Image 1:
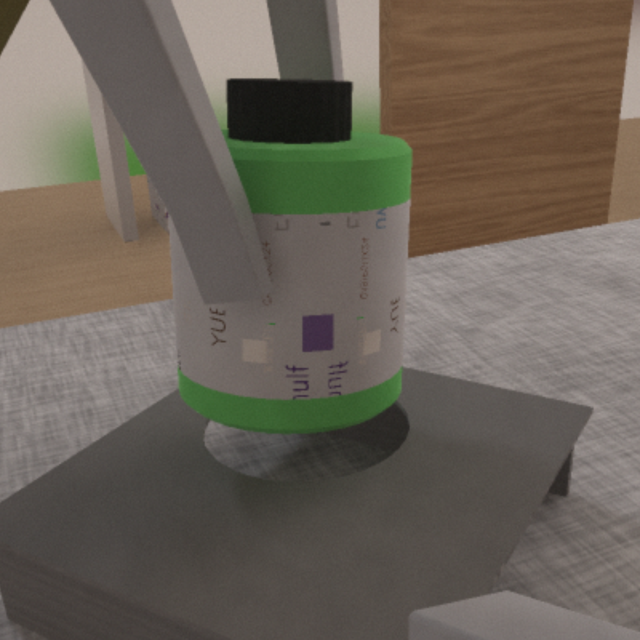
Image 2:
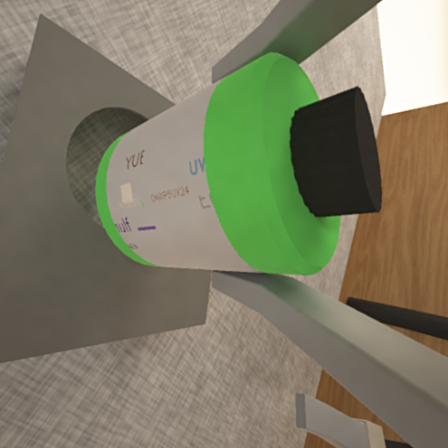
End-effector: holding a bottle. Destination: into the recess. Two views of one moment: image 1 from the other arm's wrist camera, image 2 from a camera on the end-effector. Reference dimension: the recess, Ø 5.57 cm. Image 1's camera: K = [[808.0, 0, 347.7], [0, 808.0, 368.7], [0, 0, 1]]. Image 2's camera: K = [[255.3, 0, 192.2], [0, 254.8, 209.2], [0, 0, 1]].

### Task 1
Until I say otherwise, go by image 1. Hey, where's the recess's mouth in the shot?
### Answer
(306, 423)
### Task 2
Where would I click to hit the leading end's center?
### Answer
(291, 390)
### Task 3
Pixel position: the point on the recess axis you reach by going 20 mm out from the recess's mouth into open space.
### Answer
(302, 357)
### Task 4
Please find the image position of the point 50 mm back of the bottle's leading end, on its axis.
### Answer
(290, 185)
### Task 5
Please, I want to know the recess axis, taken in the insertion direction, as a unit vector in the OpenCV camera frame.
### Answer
[0.03, 0.90, 0.44]
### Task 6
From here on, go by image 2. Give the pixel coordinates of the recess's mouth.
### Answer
(130, 171)
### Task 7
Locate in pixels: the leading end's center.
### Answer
(157, 197)
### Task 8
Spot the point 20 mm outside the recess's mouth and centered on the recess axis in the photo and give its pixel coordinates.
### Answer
(158, 165)
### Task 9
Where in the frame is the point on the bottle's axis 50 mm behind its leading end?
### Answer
(272, 171)
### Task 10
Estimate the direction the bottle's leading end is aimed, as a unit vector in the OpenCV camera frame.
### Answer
[-0.73, 0.11, 0.67]
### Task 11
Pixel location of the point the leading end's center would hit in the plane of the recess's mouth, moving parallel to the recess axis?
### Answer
(133, 199)
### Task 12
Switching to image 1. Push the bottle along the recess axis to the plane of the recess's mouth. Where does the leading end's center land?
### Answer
(295, 448)
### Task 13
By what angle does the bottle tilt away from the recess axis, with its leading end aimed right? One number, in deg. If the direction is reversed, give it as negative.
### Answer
-3.1
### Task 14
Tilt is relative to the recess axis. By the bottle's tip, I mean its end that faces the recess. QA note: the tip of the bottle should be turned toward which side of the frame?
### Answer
Right
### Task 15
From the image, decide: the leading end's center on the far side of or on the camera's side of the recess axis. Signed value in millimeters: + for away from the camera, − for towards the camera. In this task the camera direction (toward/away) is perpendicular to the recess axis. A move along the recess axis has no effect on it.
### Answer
-12.2
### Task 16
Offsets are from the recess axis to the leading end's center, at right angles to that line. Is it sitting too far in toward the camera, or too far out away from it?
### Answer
Too far in toward the camera
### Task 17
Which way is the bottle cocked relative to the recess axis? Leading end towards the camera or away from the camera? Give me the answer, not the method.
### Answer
Towards
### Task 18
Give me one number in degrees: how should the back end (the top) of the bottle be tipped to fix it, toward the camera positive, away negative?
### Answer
+5.2°
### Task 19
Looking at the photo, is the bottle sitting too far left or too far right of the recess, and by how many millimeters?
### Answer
Too far left, 3.5 mm
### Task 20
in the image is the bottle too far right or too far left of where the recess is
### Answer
too far left
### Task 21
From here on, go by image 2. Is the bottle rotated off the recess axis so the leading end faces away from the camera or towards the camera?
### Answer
Towards
